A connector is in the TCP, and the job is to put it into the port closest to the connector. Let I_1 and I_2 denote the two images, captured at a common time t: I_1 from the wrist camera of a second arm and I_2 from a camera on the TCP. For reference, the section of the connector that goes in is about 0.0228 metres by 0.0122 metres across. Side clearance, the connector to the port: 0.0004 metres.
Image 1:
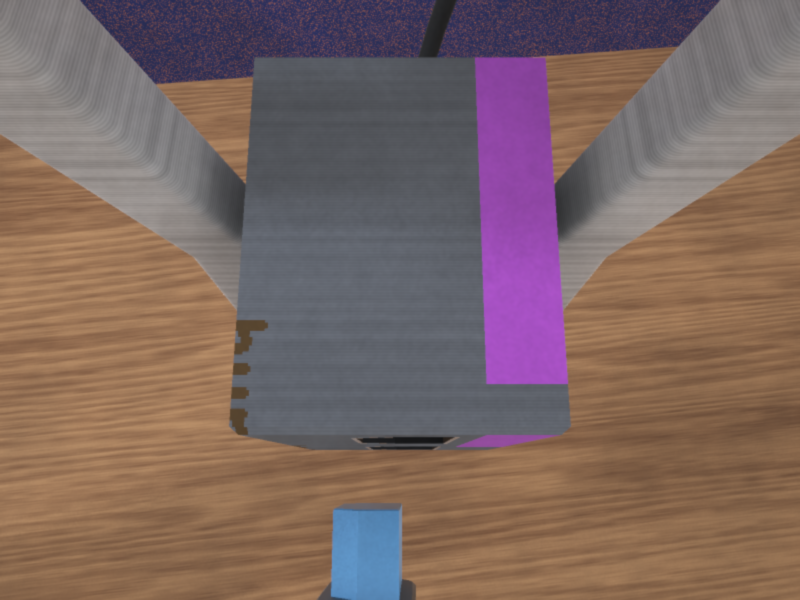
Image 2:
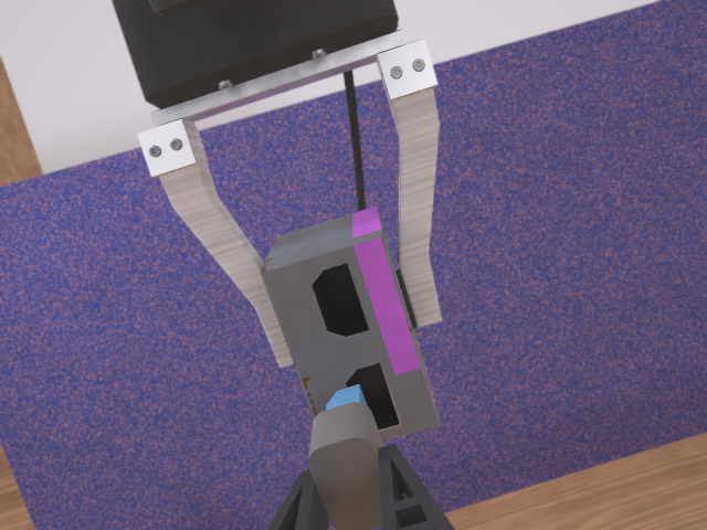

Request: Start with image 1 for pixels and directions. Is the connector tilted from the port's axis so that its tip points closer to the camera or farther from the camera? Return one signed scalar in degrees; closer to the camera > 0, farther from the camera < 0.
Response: 0
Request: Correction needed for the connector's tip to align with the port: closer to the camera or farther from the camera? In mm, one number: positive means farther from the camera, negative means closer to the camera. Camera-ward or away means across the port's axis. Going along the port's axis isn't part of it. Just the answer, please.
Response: 0.1
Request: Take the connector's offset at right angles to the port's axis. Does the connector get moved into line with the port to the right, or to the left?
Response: right
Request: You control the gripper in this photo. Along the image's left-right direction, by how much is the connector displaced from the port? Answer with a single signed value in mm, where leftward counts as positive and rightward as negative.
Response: +6.5 mm
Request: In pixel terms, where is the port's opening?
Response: (402, 448)
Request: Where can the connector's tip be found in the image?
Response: (369, 505)
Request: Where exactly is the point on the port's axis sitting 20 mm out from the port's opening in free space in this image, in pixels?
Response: (402, 554)
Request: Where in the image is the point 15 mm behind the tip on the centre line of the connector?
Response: (368, 588)
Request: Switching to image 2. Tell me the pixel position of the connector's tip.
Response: (352, 420)
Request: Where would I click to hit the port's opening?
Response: (371, 399)
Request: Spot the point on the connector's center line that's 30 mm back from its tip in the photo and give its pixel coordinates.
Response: (352, 475)
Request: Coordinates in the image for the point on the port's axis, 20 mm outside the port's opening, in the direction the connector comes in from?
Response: (373, 429)
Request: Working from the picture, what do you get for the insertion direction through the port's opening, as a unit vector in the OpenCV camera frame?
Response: [0.00, -0.26, 0.97]
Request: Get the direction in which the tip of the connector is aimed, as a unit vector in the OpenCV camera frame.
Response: [0.00, -0.26, 0.97]
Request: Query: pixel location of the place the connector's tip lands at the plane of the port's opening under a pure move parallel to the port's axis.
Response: (352, 403)
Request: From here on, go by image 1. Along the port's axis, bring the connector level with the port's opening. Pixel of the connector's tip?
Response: (370, 448)
